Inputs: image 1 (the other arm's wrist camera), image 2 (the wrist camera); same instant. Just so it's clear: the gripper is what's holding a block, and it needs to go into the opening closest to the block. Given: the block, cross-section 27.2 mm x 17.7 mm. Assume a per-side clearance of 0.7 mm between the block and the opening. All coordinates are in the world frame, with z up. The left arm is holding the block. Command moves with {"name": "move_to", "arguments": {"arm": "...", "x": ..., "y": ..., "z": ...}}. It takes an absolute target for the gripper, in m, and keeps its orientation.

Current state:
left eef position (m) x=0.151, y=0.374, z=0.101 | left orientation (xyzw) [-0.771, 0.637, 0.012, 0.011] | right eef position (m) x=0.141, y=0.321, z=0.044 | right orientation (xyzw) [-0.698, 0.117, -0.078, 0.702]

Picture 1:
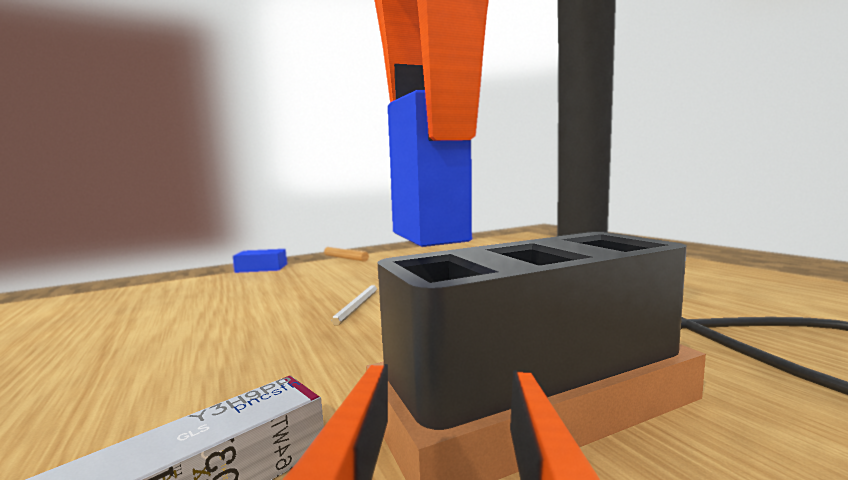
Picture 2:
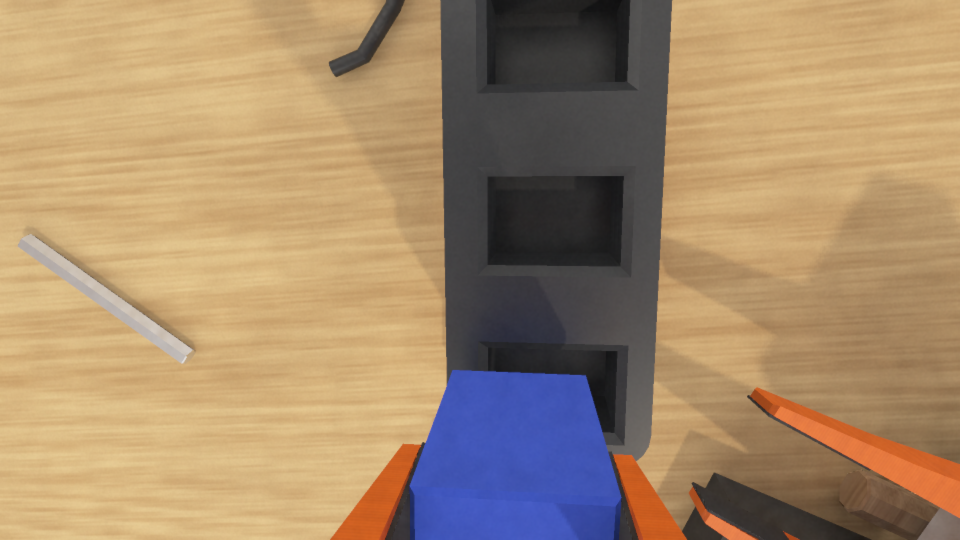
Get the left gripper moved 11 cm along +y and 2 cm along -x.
{"name": "move_to", "arguments": {"arm": "left", "x": 0.131, "y": 0.484, "z": 0.101}}
